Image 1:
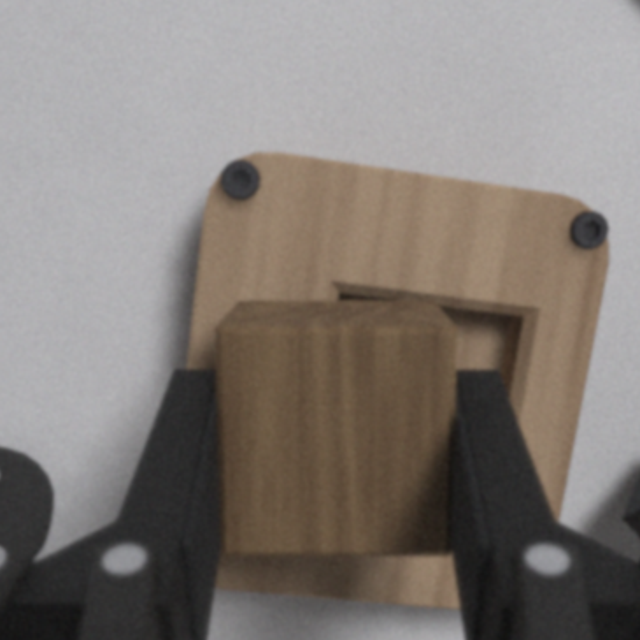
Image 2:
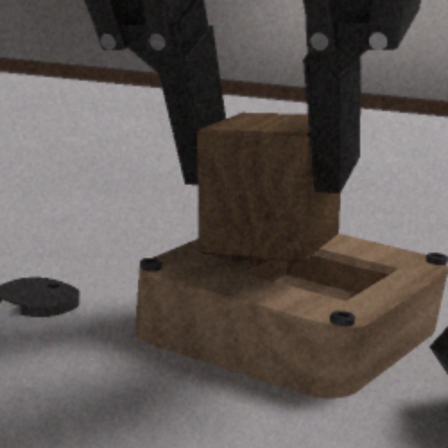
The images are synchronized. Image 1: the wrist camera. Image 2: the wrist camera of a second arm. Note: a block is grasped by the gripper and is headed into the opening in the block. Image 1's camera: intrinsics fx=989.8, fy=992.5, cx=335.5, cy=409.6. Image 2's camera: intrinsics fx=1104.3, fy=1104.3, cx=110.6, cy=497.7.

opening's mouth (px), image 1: (420,400)
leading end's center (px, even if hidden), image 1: (335,394)
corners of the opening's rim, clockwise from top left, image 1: (339,293), (527,317), (495,499), (313,481)
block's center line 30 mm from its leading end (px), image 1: (335,435)
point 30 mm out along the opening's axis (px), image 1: (459,441)
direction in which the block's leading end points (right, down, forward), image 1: [0.00, -0.21, 0.98]
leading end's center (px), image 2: (269,245)
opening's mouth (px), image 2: (314,268)
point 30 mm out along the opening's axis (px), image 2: (330,168)
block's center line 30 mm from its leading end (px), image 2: (271,143)
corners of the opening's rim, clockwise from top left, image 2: (236,269), (290,243), (391,268), (342,297)
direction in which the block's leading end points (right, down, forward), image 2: [0.05, 0.89, 0.46]
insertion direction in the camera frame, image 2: [-0.05, 0.86, 0.51]
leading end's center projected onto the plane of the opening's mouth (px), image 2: (268,256)
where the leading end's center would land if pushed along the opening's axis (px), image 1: (333,390)
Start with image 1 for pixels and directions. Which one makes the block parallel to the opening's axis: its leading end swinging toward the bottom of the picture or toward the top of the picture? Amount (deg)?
0°
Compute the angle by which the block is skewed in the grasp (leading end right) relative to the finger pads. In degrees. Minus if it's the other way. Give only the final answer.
0
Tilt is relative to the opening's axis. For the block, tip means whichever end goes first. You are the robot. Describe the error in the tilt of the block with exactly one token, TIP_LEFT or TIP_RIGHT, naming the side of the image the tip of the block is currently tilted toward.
TIP_RIGHT
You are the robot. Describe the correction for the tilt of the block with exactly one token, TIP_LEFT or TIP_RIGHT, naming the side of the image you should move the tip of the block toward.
TIP_LEFT
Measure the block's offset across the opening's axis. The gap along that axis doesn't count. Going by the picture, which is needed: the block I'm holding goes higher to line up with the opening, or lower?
lower
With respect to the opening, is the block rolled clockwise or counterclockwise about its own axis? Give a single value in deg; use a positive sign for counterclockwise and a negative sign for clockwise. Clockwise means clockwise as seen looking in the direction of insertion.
8
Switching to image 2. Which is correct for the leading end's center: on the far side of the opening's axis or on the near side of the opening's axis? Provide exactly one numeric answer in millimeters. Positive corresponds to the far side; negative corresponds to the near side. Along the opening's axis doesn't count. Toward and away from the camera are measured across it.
6.6
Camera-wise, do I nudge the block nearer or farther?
nearer
